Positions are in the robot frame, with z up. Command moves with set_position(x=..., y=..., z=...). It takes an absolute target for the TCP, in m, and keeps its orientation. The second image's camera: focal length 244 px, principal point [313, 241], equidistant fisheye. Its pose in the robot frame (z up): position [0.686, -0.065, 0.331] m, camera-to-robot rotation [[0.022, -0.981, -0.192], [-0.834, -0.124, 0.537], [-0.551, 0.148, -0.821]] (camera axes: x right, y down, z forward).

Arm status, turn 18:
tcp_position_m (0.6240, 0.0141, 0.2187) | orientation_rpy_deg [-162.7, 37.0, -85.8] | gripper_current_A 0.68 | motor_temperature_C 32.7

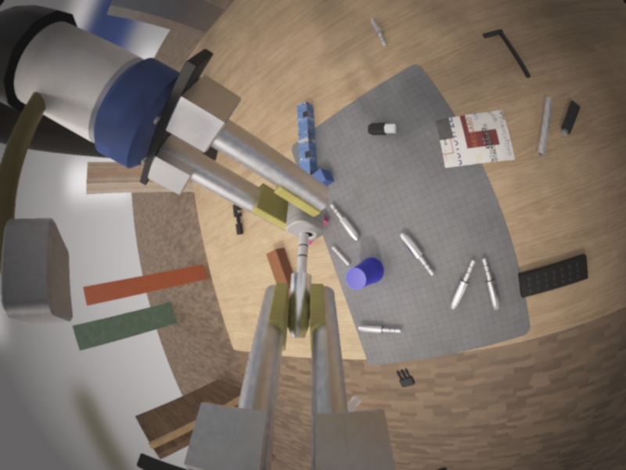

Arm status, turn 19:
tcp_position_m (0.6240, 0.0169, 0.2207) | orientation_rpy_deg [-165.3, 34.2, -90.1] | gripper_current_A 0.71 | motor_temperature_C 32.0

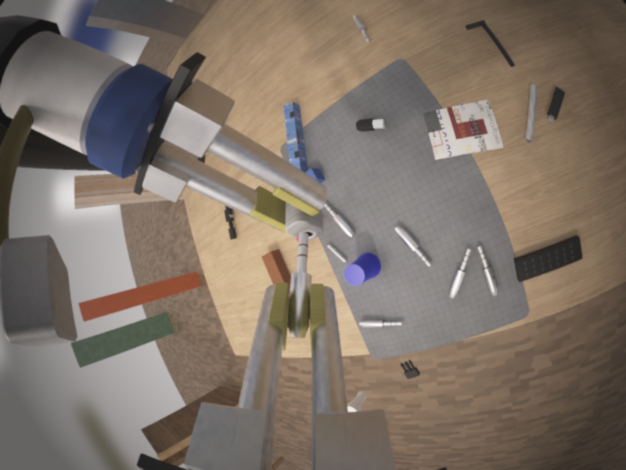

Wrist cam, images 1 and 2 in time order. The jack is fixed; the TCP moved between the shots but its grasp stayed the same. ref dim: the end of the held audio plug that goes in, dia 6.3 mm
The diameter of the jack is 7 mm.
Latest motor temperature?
32.0 C
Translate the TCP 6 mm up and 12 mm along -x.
set_position(x=0.6120, y=0.0169, z=0.2267)
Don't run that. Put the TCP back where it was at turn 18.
set_position(x=0.6240, y=0.0141, z=0.2187)
